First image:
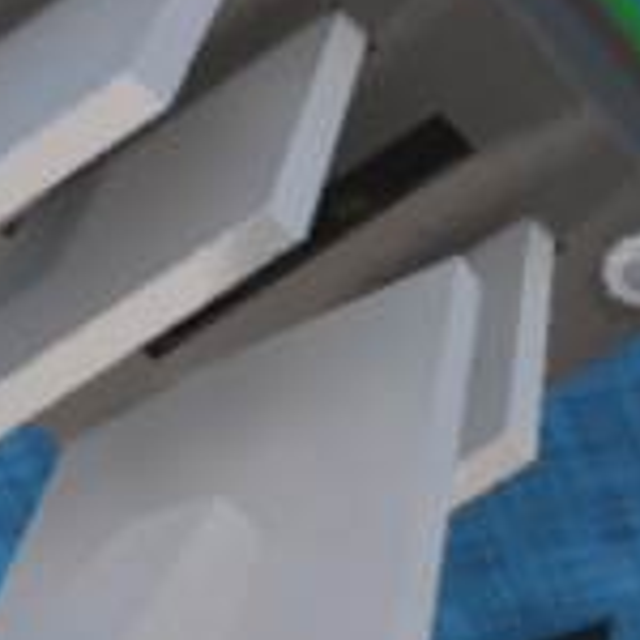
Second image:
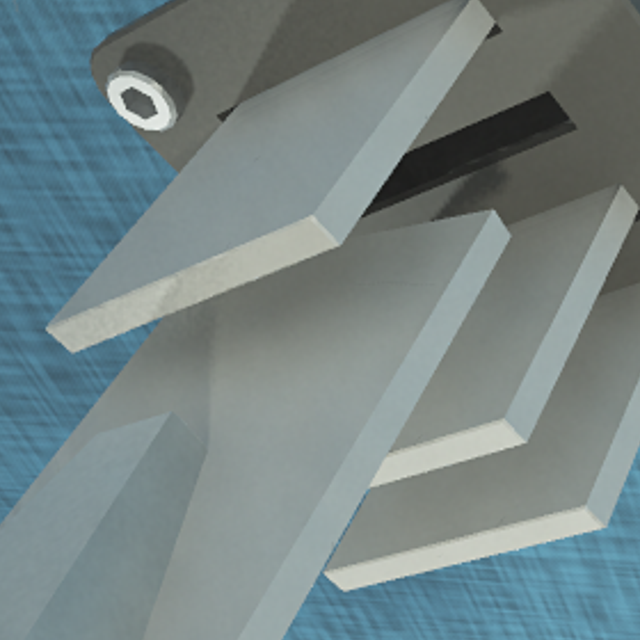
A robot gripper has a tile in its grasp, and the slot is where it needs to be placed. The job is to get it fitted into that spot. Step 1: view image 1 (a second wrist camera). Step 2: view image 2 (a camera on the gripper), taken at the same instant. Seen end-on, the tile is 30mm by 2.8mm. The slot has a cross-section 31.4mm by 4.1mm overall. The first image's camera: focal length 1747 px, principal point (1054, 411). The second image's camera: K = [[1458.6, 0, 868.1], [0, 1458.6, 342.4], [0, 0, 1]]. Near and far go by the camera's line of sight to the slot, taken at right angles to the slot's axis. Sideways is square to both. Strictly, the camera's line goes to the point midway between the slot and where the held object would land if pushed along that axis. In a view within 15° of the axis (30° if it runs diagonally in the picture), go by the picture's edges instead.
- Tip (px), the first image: (277, 353)
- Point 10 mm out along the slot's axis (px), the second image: (383, 237)
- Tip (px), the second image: (351, 251)
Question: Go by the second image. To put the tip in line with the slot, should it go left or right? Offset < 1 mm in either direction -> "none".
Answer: Right
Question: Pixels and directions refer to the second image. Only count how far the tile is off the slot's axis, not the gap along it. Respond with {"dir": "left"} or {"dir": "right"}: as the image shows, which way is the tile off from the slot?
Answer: {"dir": "left"}
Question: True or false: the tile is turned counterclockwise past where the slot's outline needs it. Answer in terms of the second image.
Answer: False
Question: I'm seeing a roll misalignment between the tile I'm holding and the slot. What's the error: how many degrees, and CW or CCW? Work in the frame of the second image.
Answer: 9° CW
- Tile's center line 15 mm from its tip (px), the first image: (237, 484)
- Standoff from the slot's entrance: 13.6 mm
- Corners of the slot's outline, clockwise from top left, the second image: (295, 200), (548, 90), (578, 128), (326, 232)
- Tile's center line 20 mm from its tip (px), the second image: (230, 427)
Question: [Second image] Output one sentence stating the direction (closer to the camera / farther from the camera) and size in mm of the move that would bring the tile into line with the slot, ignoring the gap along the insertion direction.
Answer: Move it 0.6 mm farther from the camera.
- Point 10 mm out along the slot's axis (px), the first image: (270, 310)
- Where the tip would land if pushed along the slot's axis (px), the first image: (308, 254)
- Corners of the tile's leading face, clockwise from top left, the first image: (75, 421), (459, 253), (481, 284), (101, 449)
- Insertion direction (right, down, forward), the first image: [-0.18, -0.58, 0.80]
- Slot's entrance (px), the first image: (293, 239)
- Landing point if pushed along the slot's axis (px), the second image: (418, 152)
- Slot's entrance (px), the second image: (430, 166)
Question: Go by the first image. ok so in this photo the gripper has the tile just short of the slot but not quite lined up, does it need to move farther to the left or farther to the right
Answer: farther to the left
